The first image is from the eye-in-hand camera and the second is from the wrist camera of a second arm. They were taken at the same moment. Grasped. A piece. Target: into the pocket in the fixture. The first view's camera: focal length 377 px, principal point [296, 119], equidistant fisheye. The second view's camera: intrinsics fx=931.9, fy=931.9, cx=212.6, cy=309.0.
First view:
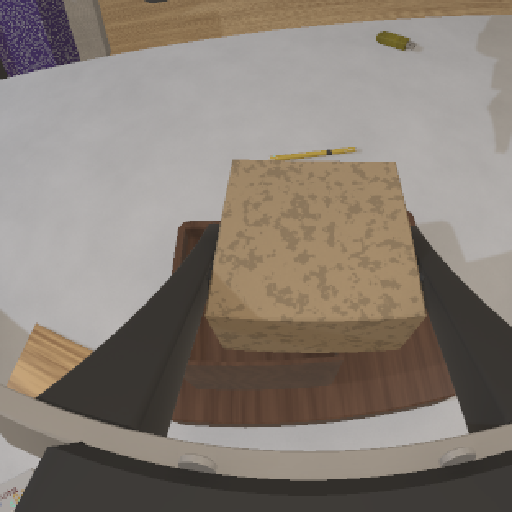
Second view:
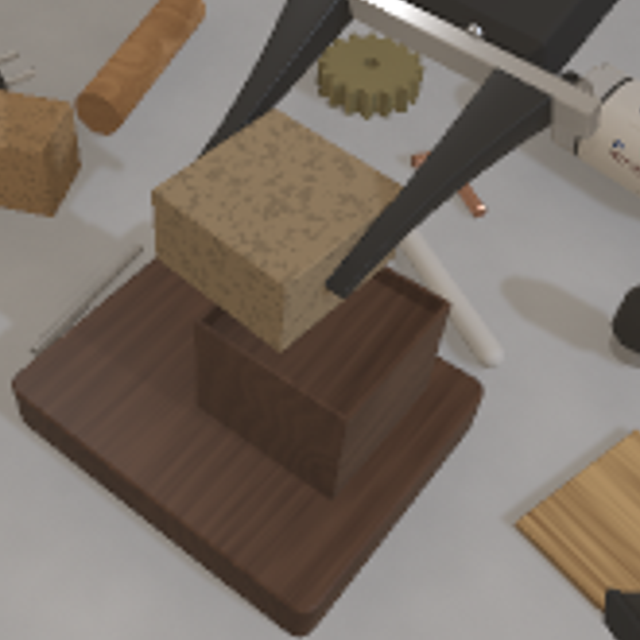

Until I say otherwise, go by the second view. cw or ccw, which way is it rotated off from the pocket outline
cw
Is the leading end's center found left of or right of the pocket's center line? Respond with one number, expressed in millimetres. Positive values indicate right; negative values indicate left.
-17.0
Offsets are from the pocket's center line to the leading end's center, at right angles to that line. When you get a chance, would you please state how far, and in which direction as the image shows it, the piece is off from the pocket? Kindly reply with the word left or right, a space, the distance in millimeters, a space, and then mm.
left 17.0 mm
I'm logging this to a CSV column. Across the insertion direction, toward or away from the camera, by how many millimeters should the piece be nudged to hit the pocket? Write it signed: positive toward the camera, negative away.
12.5
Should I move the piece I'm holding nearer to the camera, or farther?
I should move it nearer.
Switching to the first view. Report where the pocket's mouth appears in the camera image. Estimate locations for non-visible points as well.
[251, 288]
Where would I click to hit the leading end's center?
[311, 278]
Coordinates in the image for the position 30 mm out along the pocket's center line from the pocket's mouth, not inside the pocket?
[242, 245]
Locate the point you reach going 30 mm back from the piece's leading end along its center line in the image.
[316, 229]
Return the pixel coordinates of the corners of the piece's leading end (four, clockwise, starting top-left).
[242, 215], [379, 216], [396, 348], [225, 347]
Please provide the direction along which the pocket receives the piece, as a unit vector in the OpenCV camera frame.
[0.00, 0.78, 0.63]
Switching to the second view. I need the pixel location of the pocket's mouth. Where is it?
[324, 312]
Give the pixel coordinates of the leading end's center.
[275, 258]
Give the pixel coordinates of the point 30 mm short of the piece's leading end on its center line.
[280, 189]
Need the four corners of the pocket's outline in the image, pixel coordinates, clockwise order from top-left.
[201, 320], [305, 224], [445, 303], [345, 415]
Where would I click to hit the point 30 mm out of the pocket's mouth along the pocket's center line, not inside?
[333, 246]
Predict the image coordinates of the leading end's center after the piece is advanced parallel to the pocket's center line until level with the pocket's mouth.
[274, 277]
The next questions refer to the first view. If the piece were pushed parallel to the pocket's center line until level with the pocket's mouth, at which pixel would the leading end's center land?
[311, 289]
